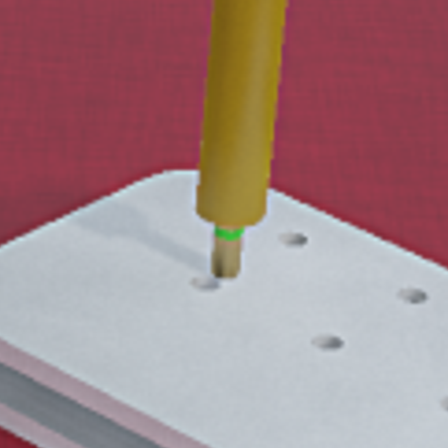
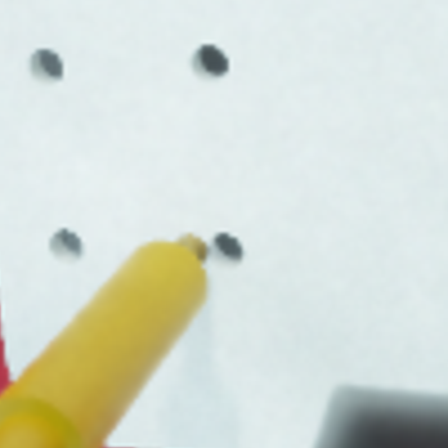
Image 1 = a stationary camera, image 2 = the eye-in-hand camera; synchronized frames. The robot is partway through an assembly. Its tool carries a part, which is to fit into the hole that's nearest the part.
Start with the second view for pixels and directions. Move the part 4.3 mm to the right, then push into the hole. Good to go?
Yes. It's already straight, so go ahead.
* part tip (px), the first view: (224, 273)
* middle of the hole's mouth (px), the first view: (205, 283)
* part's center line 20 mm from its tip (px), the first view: (235, 159)
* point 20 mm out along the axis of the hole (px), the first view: (216, 169)
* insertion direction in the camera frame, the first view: [-0.08, 0.89, 0.46]
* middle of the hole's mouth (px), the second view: (225, 251)
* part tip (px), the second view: (191, 250)
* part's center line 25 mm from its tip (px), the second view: (126, 330)
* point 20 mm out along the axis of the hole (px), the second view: (177, 314)
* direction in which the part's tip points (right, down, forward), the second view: [0.41, -0.26, 0.88]
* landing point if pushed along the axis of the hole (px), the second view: (191, 249)
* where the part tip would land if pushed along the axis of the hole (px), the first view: (224, 274)
